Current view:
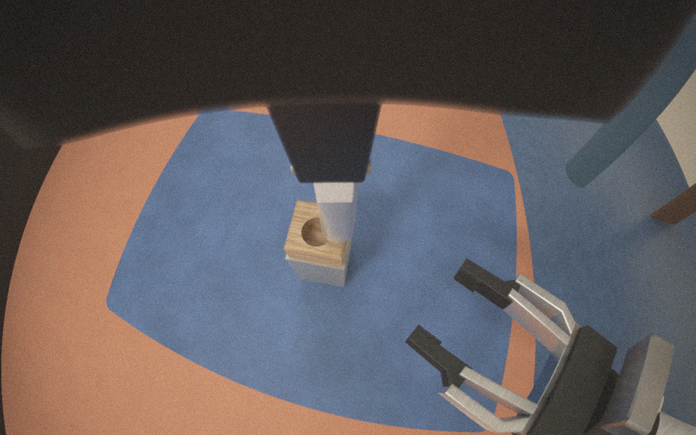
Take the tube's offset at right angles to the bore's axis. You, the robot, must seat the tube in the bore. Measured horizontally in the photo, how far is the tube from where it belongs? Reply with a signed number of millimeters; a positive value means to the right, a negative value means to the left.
+17.3 mm
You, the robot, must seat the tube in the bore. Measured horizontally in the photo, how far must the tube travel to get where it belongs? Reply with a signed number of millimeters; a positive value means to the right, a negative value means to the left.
-17.3 mm
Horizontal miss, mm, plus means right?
17.3 mm
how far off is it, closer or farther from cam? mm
closer, 3.4 mm
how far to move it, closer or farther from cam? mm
farther, 3.4 mm
